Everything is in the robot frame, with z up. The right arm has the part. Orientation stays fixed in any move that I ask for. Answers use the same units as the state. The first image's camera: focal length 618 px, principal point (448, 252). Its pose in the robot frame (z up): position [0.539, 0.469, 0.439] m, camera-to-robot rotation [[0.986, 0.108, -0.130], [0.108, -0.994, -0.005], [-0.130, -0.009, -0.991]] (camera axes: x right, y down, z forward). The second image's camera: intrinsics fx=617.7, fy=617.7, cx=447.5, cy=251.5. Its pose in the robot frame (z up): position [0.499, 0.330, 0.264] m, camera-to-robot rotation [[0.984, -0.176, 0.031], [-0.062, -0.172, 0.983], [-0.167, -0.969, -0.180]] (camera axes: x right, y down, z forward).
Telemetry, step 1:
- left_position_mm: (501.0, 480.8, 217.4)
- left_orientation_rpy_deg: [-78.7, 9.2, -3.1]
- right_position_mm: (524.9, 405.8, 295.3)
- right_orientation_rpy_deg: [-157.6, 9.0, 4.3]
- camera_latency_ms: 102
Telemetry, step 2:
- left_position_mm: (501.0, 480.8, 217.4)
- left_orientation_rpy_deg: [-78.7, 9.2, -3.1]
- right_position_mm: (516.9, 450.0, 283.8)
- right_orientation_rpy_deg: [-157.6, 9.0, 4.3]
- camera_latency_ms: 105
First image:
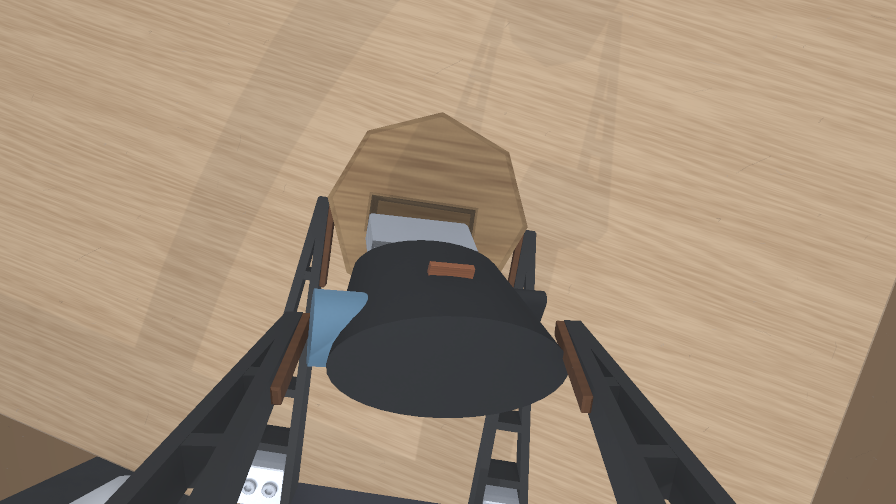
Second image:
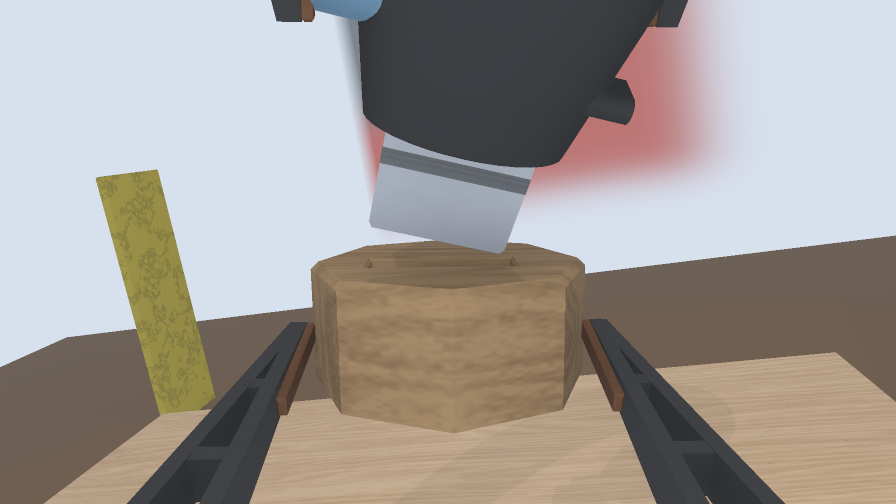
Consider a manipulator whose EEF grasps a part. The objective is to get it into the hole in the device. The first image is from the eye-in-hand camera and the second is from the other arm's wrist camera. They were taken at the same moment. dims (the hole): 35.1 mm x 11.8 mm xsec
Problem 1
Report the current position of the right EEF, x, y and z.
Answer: (516.9, 450.0, 283.8)
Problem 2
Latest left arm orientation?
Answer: [-78.7, 9.2, -3.1]
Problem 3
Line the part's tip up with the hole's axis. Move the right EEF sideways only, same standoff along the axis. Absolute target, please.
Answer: (517.9, 453.6, 283.6)
